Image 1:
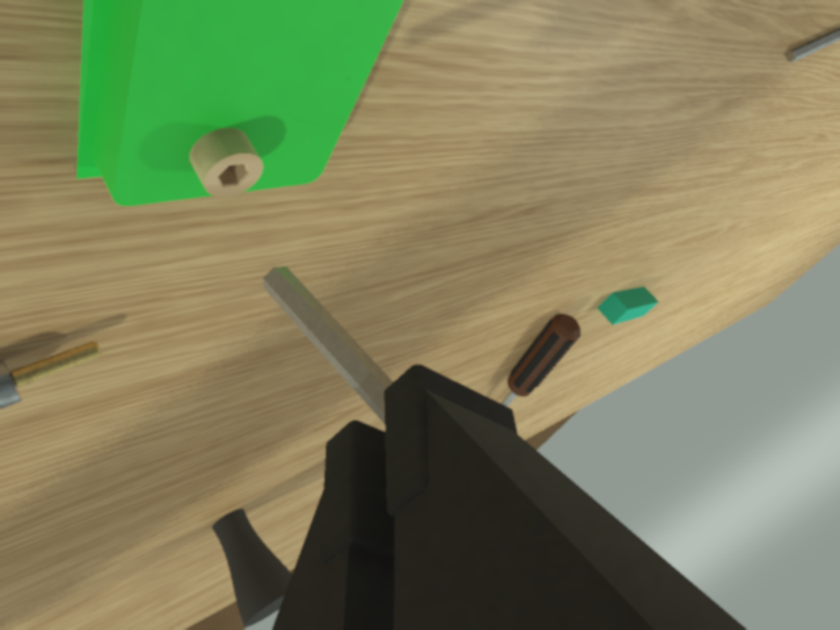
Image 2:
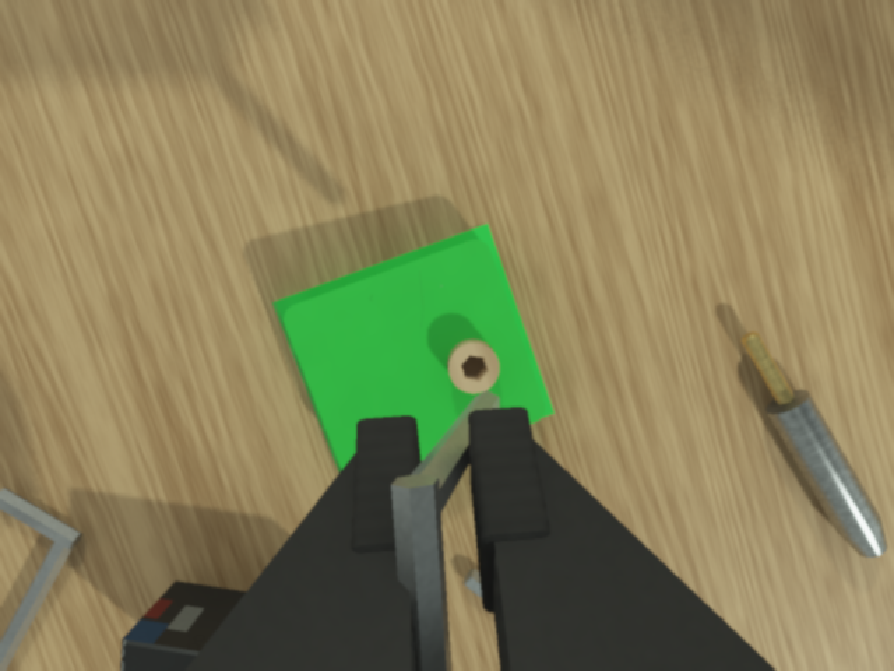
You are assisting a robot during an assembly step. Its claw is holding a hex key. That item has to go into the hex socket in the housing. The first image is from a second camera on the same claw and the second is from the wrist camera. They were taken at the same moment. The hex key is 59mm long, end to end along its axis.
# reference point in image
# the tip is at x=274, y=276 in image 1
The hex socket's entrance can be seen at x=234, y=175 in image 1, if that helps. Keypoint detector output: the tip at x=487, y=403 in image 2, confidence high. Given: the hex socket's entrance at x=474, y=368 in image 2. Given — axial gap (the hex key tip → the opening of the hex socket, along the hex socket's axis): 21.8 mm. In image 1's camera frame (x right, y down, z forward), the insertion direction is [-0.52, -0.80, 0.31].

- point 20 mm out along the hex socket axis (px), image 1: x=285, y=263
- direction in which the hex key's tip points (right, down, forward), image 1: [-0.66, -0.65, 0.37]
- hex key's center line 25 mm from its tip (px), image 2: x=465, y=434
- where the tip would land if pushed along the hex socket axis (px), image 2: x=479, y=381
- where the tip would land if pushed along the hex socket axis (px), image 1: x=217, y=177
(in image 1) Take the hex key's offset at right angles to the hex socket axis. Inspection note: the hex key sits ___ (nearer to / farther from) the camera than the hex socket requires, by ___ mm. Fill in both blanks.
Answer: Nearer to, 2 mm
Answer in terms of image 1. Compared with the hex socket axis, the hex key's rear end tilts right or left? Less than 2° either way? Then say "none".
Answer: right
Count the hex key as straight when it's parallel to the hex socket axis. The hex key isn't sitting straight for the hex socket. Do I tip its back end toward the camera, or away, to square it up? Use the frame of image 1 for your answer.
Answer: Away
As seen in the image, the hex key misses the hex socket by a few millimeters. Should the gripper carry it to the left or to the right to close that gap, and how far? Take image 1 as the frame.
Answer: To the right, 3 mm
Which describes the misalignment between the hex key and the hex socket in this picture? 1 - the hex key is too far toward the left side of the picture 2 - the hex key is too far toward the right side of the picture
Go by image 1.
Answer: 1
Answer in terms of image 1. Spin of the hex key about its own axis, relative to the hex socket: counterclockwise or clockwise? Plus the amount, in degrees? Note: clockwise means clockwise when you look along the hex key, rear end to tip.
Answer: clockwise, 15.9°
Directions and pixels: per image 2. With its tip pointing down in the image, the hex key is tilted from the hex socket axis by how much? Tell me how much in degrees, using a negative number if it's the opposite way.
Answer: 1.7
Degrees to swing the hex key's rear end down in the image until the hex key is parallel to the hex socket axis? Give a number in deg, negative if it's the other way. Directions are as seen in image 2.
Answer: 1.7
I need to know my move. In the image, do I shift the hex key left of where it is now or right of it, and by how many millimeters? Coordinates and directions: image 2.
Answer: Left of it, 1 mm
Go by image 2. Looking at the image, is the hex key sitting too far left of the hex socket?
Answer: No
